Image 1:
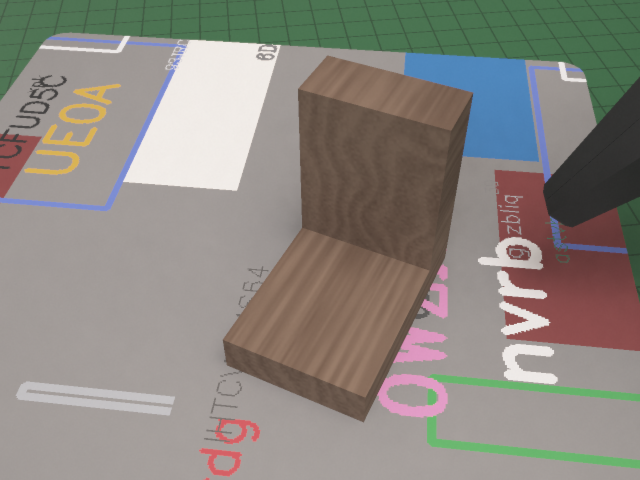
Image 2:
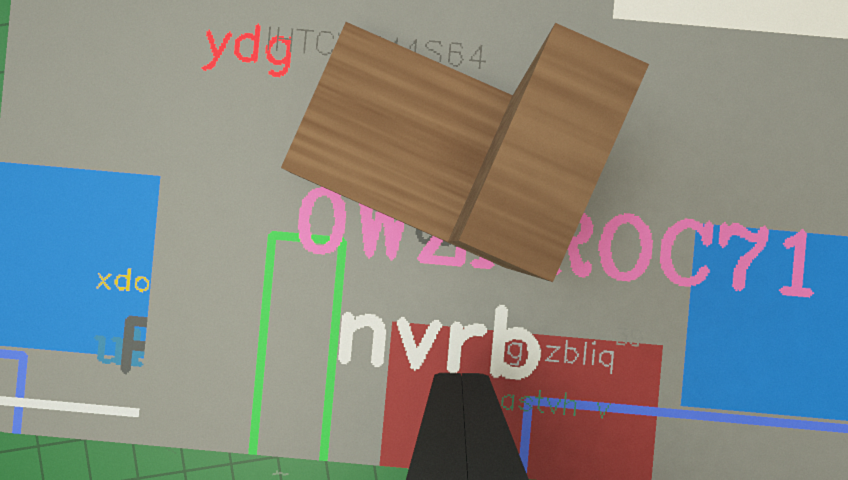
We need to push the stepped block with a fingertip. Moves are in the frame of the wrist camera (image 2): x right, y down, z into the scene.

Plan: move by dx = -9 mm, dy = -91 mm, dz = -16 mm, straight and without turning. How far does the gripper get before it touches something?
About 33 mm

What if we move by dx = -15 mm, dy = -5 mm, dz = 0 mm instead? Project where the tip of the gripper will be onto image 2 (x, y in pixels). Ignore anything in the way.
[404, 363]
